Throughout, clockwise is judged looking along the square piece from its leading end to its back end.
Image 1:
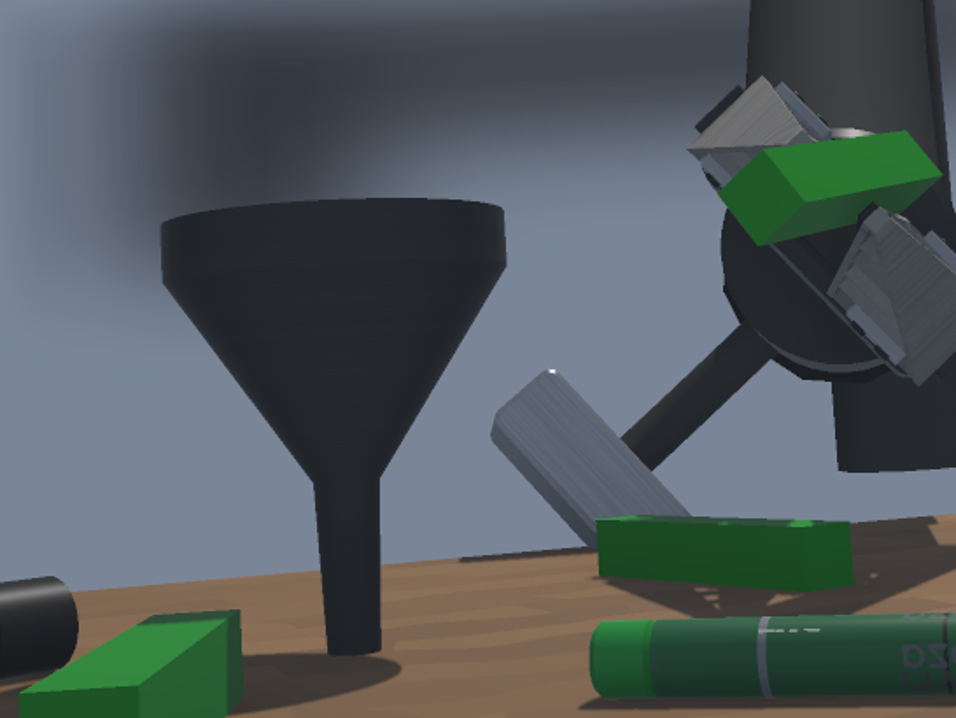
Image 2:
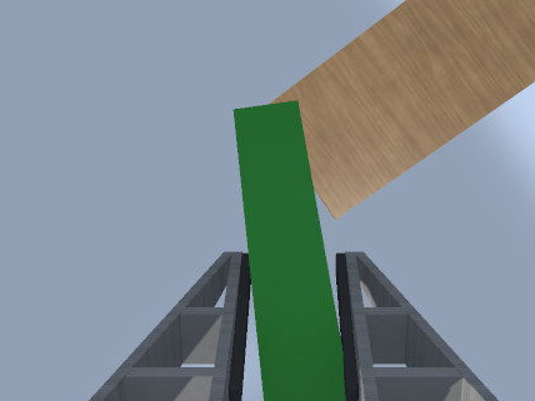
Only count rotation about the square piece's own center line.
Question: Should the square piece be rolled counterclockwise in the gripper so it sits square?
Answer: Yes
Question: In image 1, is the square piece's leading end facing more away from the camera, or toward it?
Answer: Toward
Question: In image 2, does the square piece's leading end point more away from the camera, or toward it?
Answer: Away
